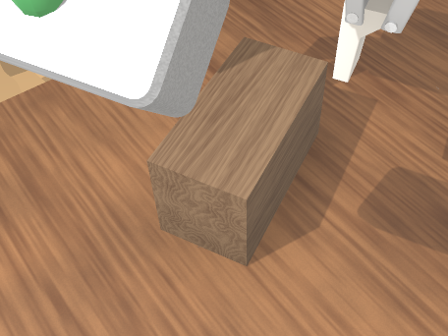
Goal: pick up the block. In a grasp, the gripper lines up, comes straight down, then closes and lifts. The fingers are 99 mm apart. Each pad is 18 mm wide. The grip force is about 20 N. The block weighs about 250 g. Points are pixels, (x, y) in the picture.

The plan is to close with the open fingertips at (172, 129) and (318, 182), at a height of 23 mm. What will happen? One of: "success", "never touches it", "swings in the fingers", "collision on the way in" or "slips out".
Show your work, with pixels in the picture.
Way in: clear.
The fingers overlap it by 40 mm from their tips.
Width at the pads: 56 mm
Once gripped, the pads press on it head-on.
Weight: about 250 g
Center of mass: (245, 144), 2 mm horizontally from the middle of where it's gripped
The pads can hold that.
Answer: success
